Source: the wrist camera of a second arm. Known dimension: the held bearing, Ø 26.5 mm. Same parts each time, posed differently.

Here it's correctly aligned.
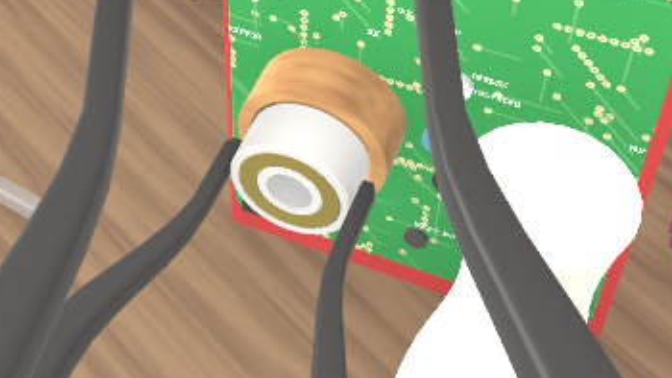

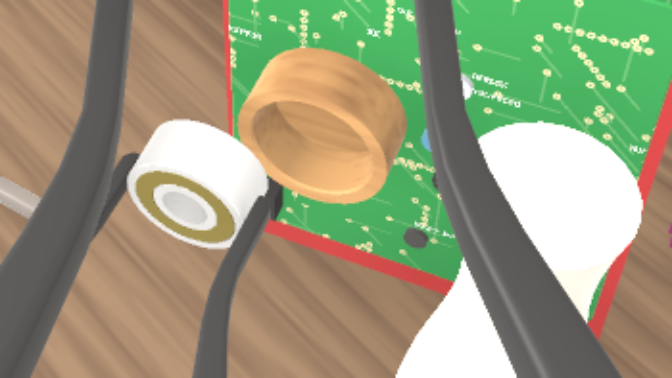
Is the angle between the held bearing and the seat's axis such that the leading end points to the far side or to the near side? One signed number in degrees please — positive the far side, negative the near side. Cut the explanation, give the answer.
-3

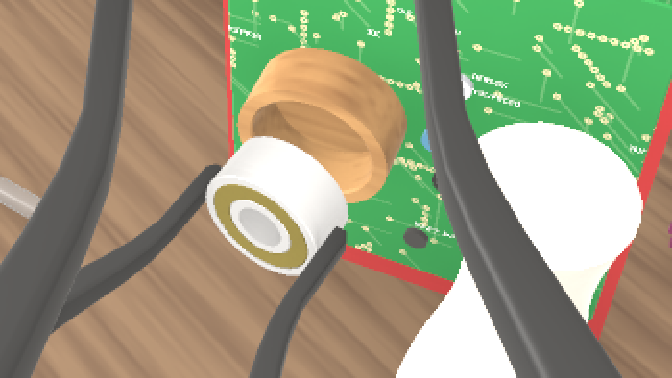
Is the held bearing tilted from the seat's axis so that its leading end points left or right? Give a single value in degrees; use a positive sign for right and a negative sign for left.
+10

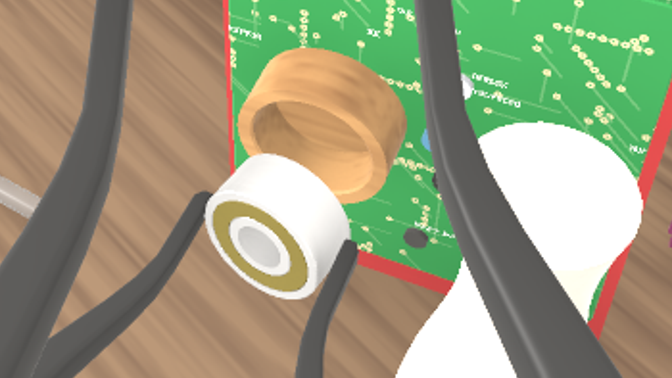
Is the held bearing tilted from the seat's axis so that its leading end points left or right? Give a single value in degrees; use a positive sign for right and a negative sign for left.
+12
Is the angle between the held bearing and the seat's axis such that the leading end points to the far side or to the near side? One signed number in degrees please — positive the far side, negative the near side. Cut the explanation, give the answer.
+1

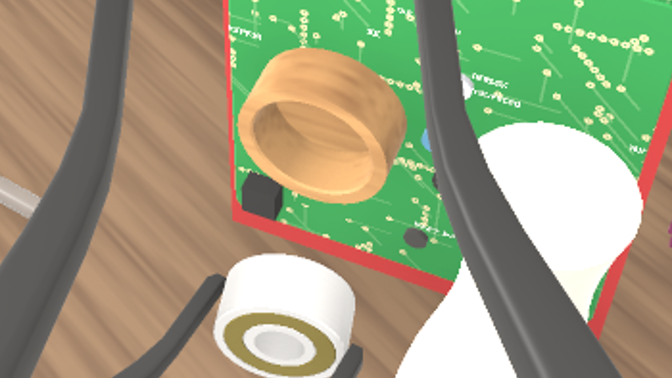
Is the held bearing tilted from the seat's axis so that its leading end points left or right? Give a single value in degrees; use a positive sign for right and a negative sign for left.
-11
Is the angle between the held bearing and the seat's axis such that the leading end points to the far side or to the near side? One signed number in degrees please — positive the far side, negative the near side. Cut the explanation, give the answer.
+4

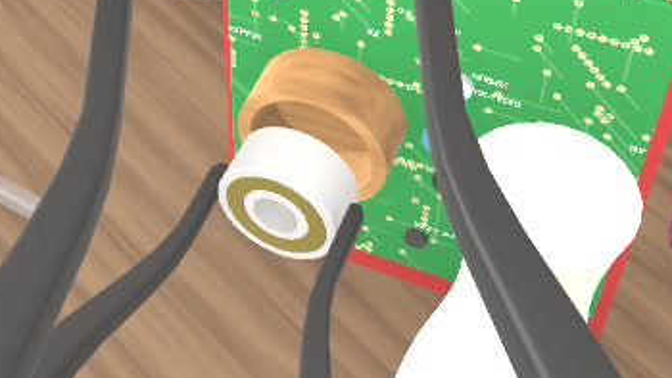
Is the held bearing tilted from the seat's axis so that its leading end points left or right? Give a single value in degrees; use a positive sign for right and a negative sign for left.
+2
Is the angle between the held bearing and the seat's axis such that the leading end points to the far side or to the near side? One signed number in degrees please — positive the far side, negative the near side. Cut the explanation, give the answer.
-1

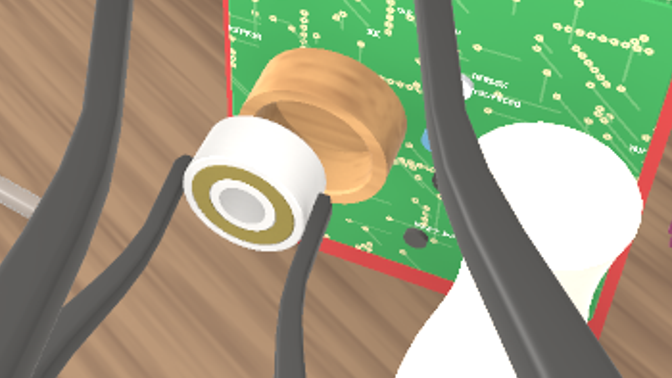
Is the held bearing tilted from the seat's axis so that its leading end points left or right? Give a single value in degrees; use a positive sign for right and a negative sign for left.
+1
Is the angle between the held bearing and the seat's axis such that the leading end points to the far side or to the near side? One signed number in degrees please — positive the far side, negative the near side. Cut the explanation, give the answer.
+2
